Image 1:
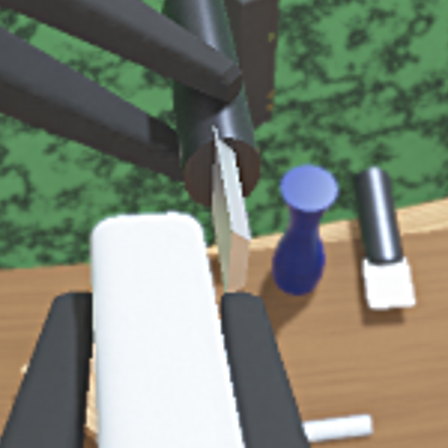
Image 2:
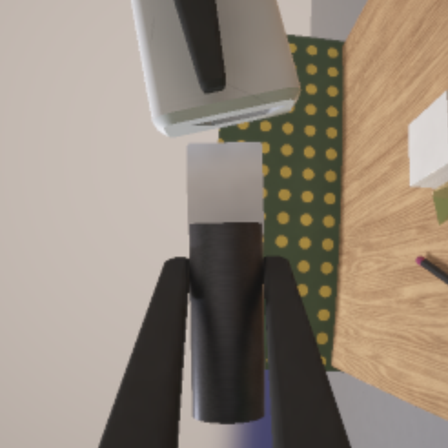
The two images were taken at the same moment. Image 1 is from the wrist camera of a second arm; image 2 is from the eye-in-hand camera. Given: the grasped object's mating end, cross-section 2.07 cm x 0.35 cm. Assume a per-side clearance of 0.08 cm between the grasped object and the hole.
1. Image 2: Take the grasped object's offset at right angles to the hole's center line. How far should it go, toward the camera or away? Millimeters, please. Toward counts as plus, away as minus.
+15.9 mm
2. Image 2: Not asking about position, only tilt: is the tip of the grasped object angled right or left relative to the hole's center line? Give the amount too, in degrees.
11 degrees right
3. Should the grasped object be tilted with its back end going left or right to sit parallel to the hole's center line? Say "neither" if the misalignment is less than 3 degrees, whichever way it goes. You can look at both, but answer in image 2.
Right
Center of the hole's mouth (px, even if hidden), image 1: (150, 300)
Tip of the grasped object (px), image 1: (238, 264)
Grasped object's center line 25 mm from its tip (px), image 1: (220, 165)
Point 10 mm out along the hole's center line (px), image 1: (146, 264)
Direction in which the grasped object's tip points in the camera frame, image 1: [0.09, 0.68, -0.73]
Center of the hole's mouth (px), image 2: (239, 117)
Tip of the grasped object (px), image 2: (224, 143)
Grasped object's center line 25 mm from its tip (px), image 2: (225, 233)
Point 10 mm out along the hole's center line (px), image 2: (248, 155)
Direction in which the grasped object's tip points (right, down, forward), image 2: [-0.02, -0.98, 0.18]
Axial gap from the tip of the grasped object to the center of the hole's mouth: 2.5 mm
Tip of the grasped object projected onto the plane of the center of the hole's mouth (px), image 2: (222, 135)
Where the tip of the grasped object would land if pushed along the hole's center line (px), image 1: (240, 273)
